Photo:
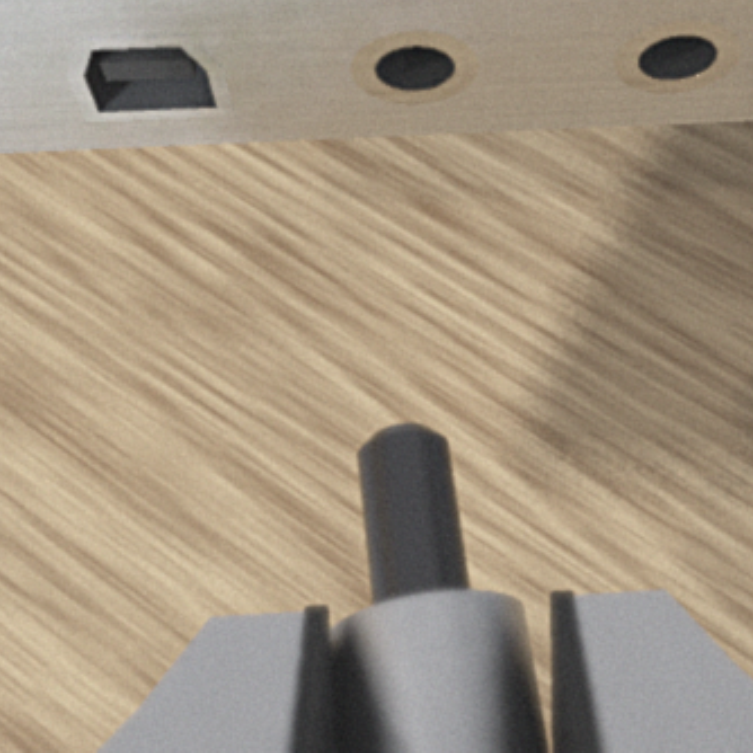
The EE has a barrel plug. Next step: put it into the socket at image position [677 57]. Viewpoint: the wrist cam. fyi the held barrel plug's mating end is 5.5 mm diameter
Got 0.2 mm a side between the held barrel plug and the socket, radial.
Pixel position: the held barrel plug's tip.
(401, 437)
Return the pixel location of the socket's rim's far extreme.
(676, 80)
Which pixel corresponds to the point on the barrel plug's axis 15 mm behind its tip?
(435, 704)
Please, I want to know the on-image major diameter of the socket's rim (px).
81 px
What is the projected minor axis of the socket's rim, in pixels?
44 px
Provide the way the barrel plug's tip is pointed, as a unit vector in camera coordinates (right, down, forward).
[-0.16, -0.77, 0.62]
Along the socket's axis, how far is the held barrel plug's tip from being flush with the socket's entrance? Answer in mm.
28 mm
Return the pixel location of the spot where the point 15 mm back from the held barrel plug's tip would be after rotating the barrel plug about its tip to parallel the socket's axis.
(408, 713)
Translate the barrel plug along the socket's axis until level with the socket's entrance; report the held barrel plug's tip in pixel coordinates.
(390, 59)
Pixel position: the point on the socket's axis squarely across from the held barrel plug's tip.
(742, 425)
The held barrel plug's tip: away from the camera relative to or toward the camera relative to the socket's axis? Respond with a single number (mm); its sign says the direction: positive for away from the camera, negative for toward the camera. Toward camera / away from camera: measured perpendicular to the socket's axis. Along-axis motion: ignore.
-4
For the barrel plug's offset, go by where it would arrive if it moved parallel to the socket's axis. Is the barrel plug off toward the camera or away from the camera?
toward the camera
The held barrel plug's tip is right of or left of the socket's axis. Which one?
Left
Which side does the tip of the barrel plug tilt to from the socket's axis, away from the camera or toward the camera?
Away
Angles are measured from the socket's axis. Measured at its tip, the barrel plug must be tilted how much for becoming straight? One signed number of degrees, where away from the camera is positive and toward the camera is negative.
-5°
